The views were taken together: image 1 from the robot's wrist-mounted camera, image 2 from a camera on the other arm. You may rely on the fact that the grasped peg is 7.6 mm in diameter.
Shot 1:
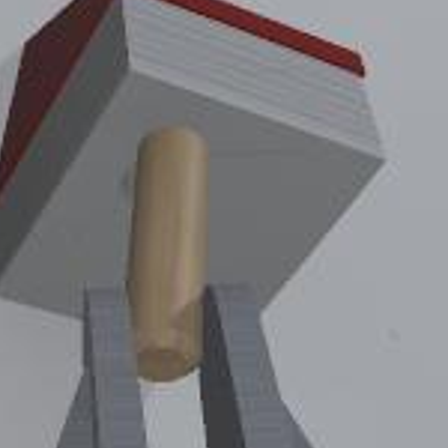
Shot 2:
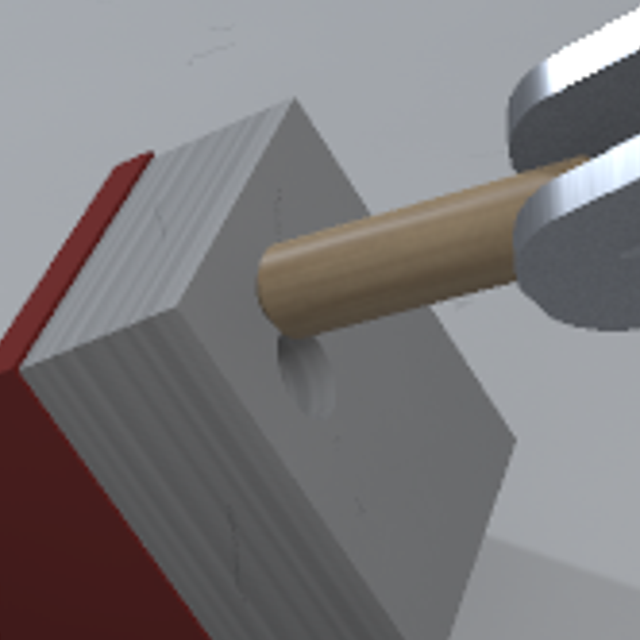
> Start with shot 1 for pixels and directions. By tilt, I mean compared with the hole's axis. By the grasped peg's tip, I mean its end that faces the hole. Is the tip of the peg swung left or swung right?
It's swung right.
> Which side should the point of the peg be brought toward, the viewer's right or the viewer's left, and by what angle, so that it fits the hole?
The viewer's left, 7°
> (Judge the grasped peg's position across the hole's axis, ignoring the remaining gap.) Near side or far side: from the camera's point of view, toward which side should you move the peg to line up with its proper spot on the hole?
Far side
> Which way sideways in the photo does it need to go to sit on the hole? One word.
left
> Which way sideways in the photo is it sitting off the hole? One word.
right
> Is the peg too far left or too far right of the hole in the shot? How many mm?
Right, 2.4 mm
